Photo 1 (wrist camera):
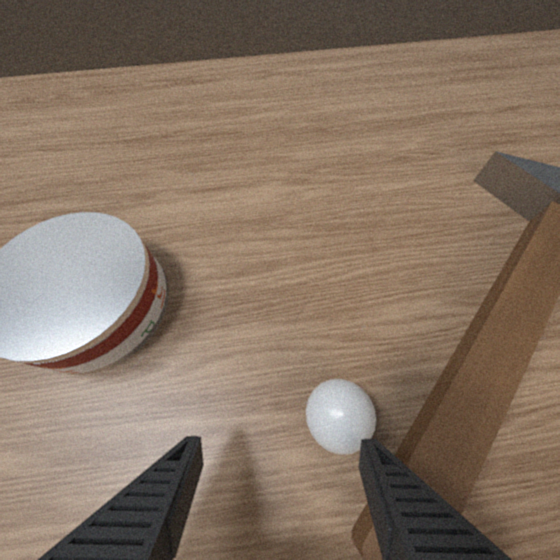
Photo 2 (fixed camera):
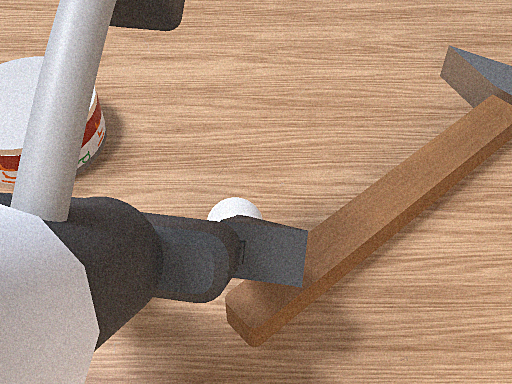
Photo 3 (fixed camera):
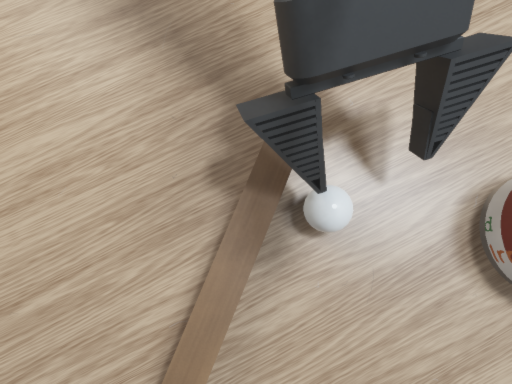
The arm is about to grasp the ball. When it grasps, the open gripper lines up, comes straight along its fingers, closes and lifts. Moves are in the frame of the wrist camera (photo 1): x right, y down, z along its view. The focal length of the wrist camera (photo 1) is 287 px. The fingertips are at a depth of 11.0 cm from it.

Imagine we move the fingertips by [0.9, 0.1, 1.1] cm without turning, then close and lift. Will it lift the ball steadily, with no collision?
No.

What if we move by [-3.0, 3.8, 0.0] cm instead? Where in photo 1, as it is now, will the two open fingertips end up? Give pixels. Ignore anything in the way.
[125, 548] and [281, 552]
